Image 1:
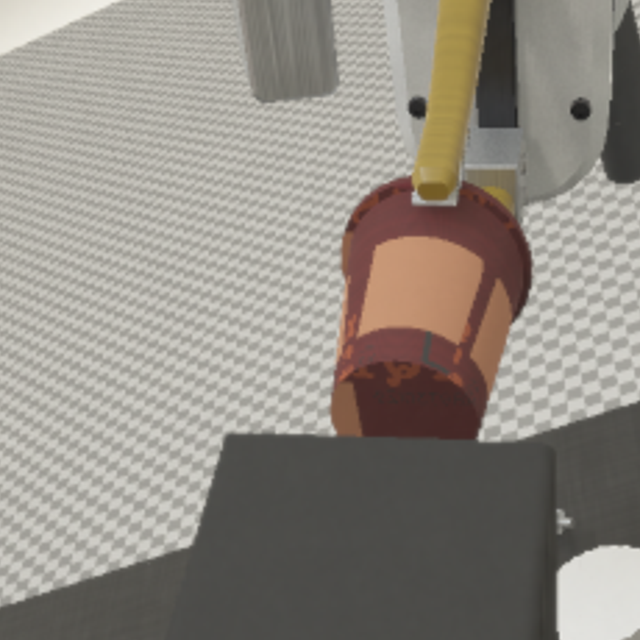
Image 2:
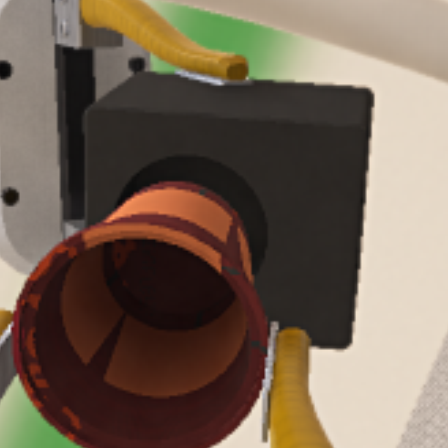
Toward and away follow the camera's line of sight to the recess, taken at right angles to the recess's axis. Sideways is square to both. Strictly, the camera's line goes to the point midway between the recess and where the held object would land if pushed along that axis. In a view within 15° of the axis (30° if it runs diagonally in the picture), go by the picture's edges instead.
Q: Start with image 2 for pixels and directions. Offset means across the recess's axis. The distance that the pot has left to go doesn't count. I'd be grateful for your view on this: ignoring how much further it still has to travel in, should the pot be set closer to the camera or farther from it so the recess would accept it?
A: farther

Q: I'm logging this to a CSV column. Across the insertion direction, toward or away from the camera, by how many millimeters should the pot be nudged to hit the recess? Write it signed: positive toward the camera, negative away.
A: -5

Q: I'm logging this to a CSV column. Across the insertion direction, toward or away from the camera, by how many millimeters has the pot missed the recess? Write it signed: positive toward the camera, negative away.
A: 5

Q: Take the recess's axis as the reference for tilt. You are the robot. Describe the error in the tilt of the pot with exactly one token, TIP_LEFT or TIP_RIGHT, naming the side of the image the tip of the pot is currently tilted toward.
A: TIP_LEFT
